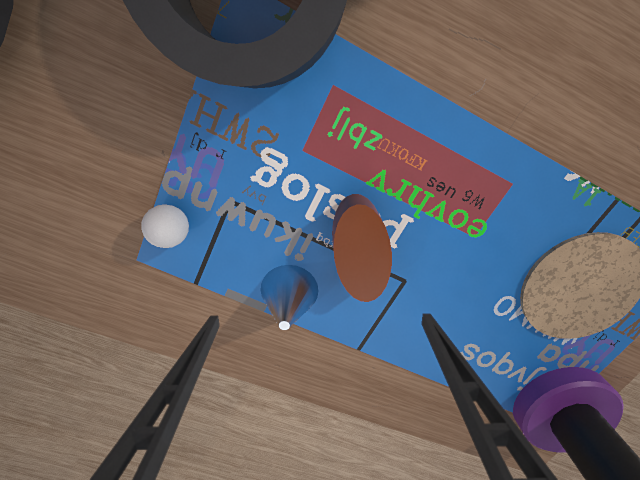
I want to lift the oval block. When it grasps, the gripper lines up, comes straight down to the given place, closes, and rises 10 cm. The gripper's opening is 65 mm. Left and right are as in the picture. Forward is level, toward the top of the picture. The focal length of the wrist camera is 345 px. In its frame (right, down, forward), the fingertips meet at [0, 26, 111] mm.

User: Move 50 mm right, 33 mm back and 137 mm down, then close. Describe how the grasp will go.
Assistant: A finger hits the oval block on the way in.

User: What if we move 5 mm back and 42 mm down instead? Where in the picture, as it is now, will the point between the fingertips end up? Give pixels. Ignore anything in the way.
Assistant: [319, 272]

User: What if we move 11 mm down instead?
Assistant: [320, 300]

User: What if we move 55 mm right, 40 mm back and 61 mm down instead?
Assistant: [424, 314]

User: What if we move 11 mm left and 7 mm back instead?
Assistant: [286, 336]
